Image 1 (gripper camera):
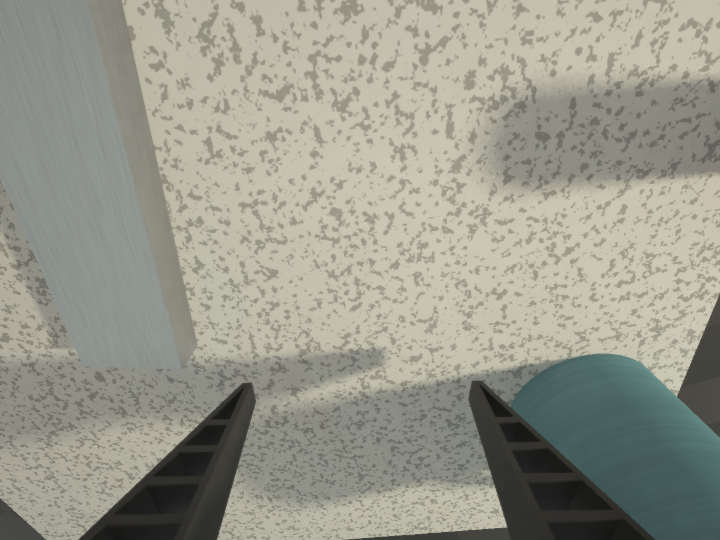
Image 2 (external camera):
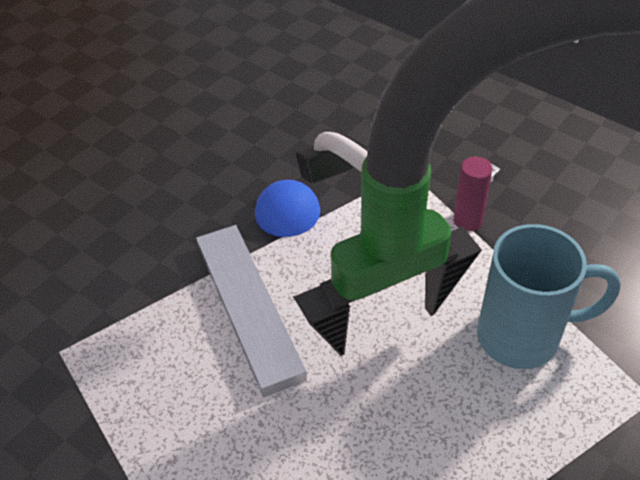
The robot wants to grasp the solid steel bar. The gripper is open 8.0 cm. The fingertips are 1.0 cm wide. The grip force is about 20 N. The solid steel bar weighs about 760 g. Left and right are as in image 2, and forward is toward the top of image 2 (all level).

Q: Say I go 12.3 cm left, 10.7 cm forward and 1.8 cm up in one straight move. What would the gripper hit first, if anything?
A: Nothing
